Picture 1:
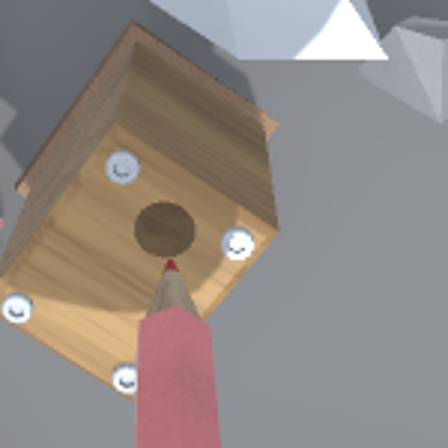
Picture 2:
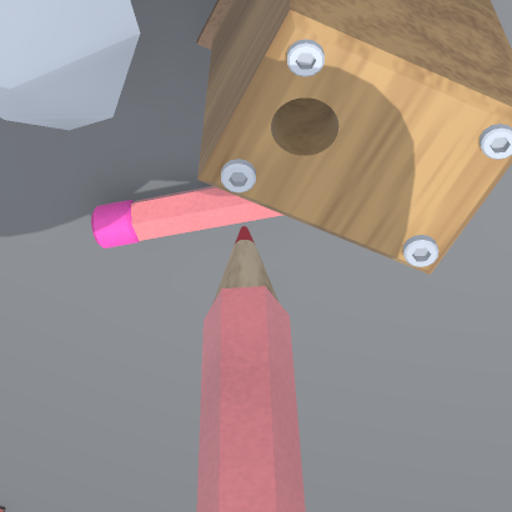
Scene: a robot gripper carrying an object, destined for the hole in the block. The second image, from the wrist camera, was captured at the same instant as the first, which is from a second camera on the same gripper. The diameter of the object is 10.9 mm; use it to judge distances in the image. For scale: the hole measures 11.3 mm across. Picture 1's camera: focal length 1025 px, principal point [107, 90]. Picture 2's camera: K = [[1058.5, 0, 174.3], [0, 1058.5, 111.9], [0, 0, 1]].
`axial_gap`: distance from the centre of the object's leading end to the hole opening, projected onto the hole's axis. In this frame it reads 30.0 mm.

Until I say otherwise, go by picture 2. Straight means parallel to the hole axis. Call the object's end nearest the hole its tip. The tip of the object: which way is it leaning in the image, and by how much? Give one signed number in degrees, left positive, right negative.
2.0°
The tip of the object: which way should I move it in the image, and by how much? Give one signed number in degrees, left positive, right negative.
-2.0°
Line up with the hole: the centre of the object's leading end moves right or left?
Right
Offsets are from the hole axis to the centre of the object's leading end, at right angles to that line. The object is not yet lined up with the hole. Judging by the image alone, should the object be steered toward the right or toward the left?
Toward the right
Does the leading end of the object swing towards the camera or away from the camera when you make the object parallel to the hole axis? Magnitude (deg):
Towards, 3.3°
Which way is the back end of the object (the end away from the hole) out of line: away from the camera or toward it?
Toward it
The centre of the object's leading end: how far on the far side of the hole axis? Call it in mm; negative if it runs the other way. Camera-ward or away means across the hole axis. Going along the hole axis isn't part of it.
-1
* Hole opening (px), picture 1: [164, 230]
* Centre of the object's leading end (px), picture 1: [170, 262]
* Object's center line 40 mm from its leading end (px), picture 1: [175, 437]
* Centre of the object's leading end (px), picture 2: [244, 229]
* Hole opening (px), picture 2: [304, 127]
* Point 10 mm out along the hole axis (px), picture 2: [306, 159]
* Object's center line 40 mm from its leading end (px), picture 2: [248, 428]
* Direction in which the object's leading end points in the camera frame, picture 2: [0.05, -0.45, 0.89]
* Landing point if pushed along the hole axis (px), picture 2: [248, 123]
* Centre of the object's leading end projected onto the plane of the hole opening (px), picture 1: [177, 183]
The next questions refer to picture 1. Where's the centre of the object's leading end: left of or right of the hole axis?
Right
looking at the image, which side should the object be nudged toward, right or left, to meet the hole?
left
